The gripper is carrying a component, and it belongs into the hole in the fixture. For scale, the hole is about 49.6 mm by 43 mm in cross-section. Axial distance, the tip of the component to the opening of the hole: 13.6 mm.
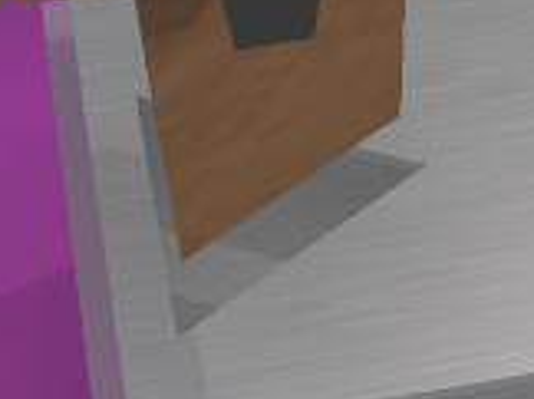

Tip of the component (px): (242, 144)
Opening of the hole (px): (247, 193)
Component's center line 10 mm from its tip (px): (237, 94)
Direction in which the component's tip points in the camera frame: [0.02, 0.54, 0.84]
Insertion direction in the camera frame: [0.02, 0.55, 0.84]
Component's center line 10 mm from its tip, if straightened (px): (237, 94)
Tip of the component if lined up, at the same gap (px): (241, 131)
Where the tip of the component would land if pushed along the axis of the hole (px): (248, 206)

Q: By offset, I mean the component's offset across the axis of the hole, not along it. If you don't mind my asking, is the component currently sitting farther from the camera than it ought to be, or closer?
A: closer

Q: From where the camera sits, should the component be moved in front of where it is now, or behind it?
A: behind

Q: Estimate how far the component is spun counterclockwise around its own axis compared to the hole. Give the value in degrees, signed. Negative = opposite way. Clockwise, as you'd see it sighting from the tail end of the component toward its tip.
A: 0.0
